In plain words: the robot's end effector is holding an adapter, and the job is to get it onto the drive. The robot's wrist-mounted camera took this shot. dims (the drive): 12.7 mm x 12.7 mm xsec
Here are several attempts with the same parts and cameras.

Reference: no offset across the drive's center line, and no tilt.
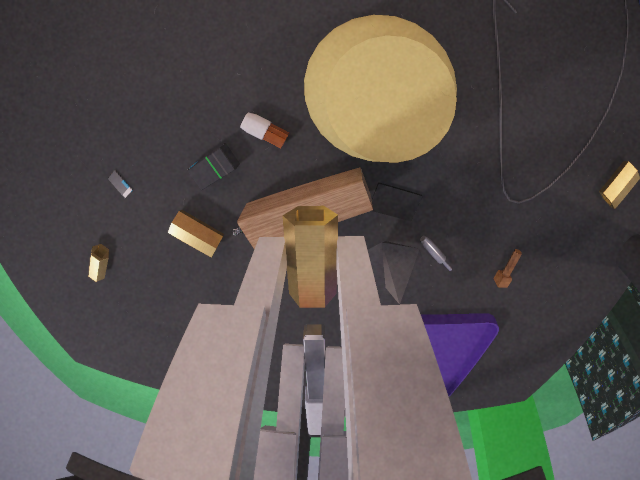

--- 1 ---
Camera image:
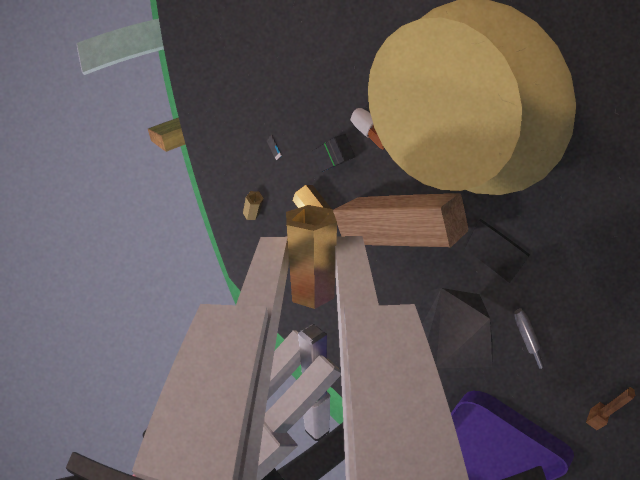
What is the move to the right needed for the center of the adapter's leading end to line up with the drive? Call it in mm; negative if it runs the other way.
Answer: -0.8
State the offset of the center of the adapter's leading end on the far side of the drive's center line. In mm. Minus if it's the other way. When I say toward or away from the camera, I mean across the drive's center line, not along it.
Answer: 3.8
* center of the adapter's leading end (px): [312, 292]
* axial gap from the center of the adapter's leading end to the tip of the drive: 26.6 mm

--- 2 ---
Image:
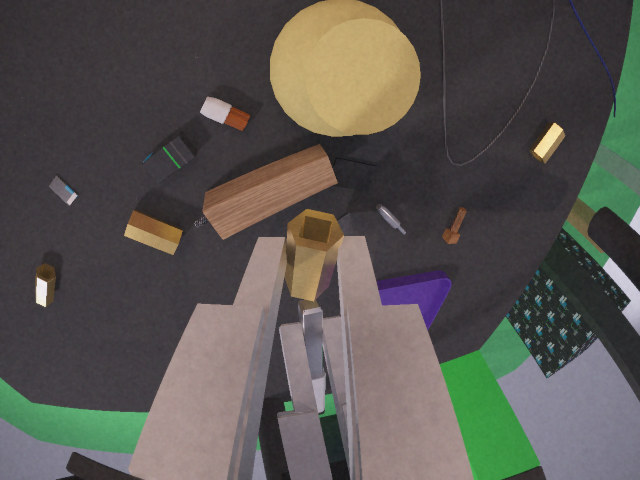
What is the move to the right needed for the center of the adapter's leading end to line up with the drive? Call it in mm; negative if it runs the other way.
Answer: 1.8
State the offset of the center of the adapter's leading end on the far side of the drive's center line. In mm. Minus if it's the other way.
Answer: -0.3
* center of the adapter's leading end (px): [306, 282]
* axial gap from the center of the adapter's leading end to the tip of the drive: 17.2 mm

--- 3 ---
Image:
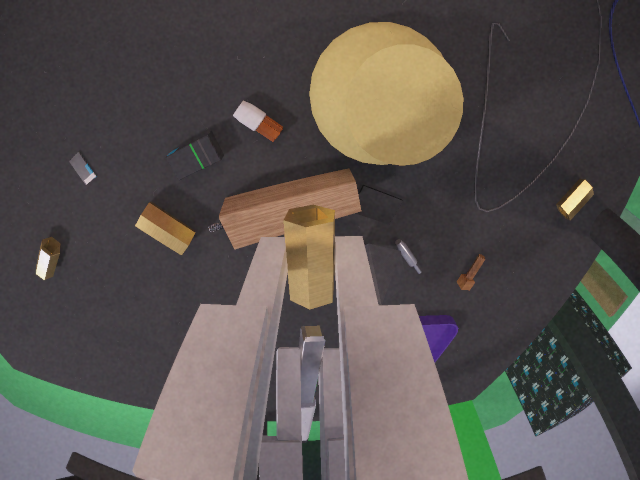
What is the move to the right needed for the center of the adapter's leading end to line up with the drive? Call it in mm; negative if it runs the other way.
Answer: 3.3
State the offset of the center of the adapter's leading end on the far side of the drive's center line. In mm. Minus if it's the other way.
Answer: 4.3
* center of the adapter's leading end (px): [312, 294]
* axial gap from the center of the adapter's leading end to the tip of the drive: 23.3 mm

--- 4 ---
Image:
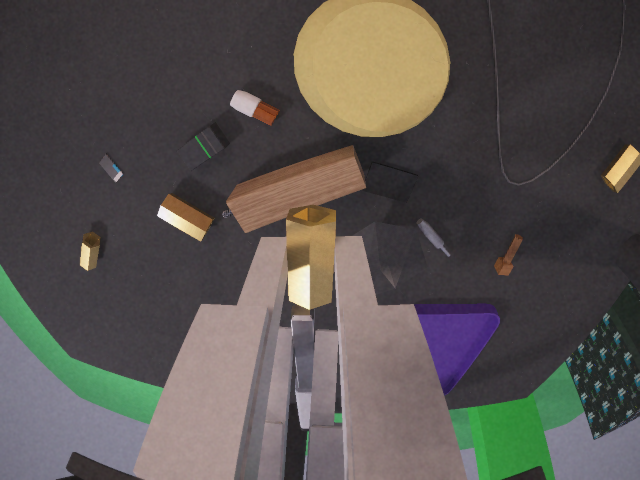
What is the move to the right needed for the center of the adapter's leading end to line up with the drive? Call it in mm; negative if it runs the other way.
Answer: -5.1
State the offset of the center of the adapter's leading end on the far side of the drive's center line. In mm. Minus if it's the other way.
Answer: 0.6
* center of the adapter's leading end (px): [310, 294]
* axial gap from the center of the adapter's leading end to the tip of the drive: 10.6 mm

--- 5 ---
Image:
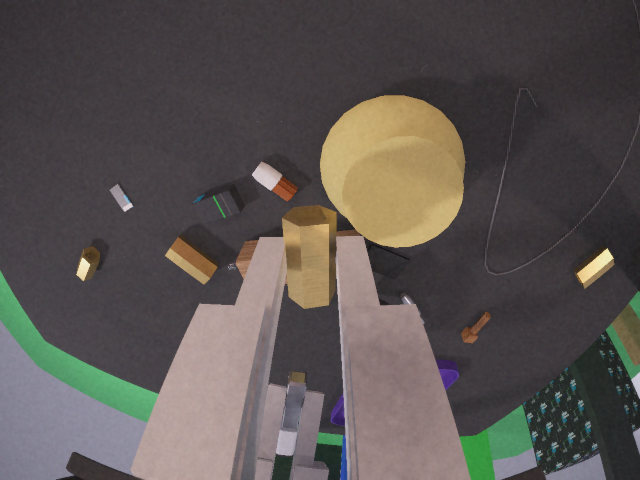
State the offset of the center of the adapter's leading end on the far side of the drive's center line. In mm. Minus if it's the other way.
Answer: 5.1
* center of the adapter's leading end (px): [312, 294]
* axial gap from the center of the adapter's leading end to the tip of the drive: 70.1 mm

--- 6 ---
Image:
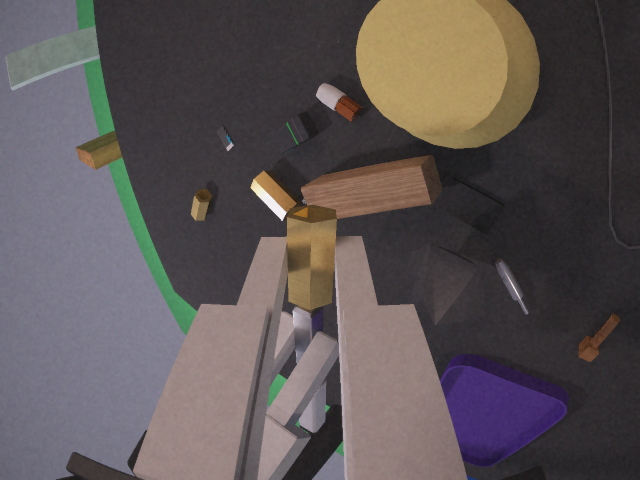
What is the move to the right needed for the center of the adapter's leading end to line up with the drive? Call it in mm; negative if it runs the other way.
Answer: -1.5
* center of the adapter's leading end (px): [310, 295]
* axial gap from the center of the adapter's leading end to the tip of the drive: 7.0 mm

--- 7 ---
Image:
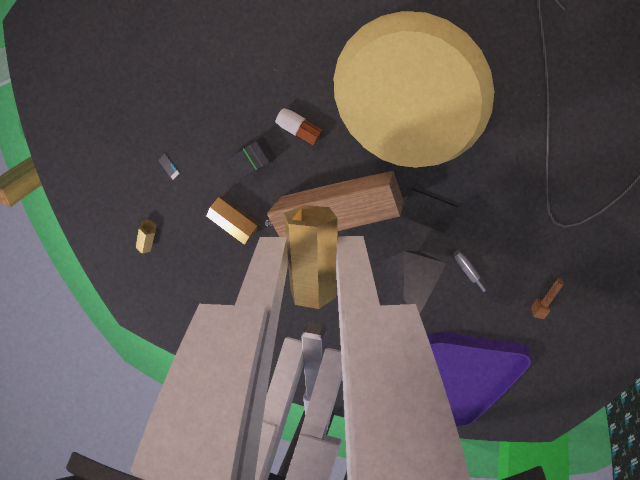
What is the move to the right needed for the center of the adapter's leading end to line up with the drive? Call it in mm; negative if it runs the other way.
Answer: 0.0
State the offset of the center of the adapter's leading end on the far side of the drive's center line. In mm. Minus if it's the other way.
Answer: -0.1
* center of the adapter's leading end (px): [312, 294]
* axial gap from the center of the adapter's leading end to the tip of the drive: 26.7 mm
